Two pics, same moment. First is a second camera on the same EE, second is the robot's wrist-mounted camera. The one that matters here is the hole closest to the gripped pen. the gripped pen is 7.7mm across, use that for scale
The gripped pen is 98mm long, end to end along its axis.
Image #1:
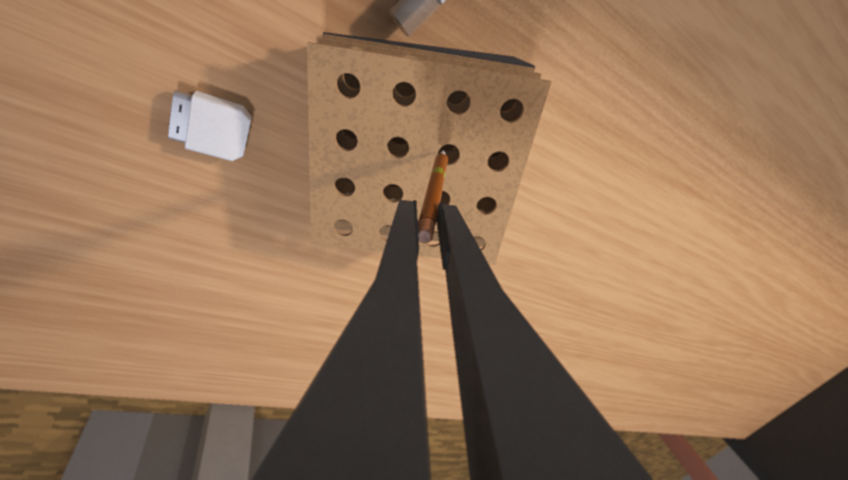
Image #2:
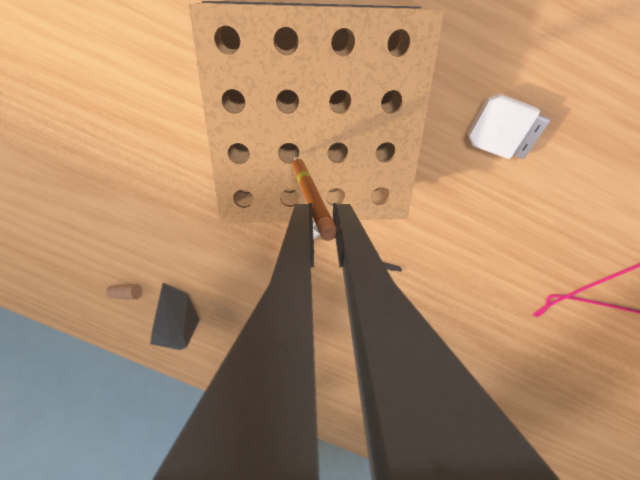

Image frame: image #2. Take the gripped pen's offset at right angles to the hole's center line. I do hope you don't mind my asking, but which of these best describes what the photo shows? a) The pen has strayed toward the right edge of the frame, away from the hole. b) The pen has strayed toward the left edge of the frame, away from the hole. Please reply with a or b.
a
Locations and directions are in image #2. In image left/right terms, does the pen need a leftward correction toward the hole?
Yes
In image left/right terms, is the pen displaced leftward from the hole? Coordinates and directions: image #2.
No
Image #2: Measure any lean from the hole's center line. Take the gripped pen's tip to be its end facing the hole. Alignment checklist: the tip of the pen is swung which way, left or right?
left
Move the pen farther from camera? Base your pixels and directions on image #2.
No
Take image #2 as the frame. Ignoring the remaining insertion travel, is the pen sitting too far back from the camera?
Yes.
